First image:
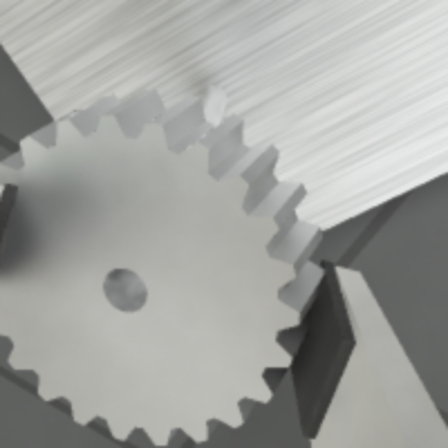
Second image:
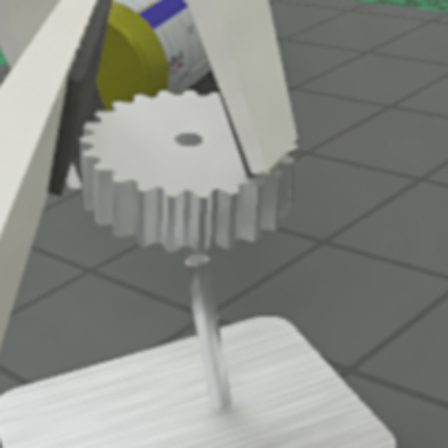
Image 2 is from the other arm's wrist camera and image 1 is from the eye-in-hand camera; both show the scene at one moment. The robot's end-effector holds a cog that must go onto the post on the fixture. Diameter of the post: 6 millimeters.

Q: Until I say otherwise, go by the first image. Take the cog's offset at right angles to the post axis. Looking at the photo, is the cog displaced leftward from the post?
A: No
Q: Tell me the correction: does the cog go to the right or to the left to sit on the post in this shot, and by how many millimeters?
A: To the left, 2 millimeters
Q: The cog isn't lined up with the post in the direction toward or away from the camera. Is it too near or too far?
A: Too far
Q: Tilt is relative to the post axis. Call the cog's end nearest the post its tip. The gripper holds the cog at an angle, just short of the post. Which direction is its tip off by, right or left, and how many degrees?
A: Right, 13 degrees
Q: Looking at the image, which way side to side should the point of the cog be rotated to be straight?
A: Left
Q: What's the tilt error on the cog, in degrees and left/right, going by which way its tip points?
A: 13° right
